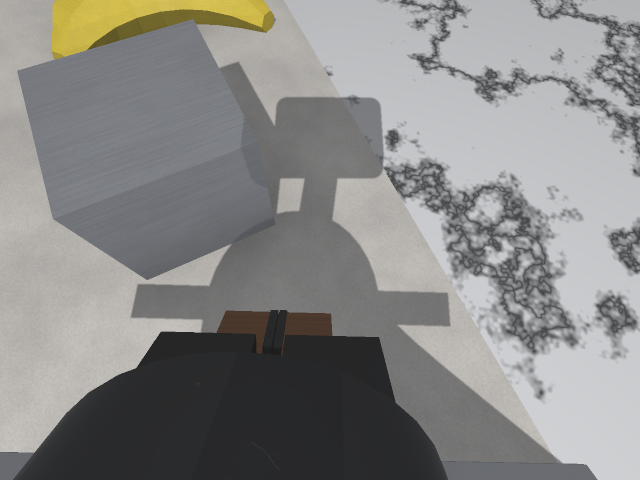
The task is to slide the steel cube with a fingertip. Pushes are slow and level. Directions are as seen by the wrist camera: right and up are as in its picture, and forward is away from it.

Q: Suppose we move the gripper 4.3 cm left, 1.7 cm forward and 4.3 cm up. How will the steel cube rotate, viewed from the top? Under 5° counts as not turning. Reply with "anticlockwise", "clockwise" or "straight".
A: clockwise

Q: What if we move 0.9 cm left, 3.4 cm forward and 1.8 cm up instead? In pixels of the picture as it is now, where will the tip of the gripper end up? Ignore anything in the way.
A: [266, 264]

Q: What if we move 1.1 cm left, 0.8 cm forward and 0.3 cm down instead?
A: [250, 332]

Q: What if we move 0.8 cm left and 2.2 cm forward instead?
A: [264, 315]

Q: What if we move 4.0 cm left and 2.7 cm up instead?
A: [150, 243]
